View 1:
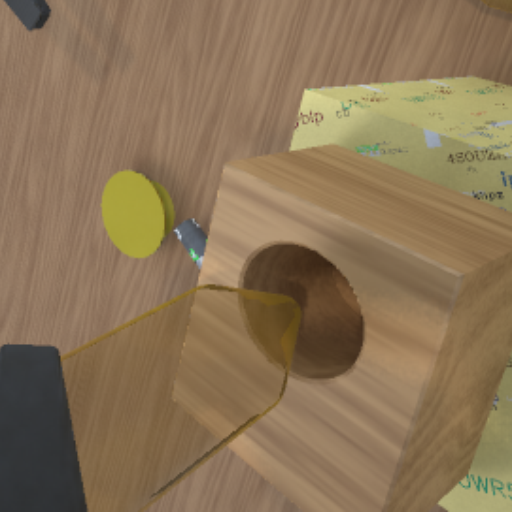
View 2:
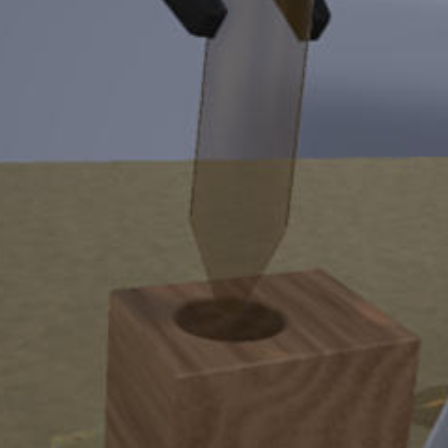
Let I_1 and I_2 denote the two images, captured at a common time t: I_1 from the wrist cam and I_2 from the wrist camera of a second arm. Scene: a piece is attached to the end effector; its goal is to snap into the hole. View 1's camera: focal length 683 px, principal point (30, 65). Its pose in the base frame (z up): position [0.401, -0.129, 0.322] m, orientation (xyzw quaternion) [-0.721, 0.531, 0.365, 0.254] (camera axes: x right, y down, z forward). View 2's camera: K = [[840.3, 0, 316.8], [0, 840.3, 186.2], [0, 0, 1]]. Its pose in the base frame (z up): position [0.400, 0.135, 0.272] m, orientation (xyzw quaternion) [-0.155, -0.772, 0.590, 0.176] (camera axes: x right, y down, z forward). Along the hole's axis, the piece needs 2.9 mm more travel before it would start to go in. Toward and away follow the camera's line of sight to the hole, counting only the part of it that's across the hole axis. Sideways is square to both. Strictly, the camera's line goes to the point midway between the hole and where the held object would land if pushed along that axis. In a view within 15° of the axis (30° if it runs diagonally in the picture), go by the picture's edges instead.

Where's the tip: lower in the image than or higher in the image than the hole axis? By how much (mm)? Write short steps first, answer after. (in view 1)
Tip at (287, 309), hole at (296, 311)
Gap along the axis ≈ 2.9 mm
Pushed straight in, it lands at (294, 306)
Its miss has a component of 4.7 px up in the image
Scale that way ≈ 4.85 px/mm
Offset = 4.7 / 4.85 = 1.0 mm
=> 1.0 mm higher
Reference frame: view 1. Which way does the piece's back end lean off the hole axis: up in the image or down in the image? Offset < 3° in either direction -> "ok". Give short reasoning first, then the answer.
Tip at (287, 309)
50 mm back along its center line: (142, 402)
If it were straight, that would be at (131, 375)
The difference has a component of 29.8 px down in the image
At about 6.15 px/mm, that's 29.8 / 6.15 = 4.8 mm
Its back end leans asin(4.8 / 50) = 6° that way, so its tip points up in the image
=> down
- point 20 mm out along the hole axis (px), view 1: (243, 333)
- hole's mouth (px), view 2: (230, 317)
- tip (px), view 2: (229, 308)
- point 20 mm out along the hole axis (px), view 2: (235, 247)
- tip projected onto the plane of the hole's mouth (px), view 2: (228, 318)
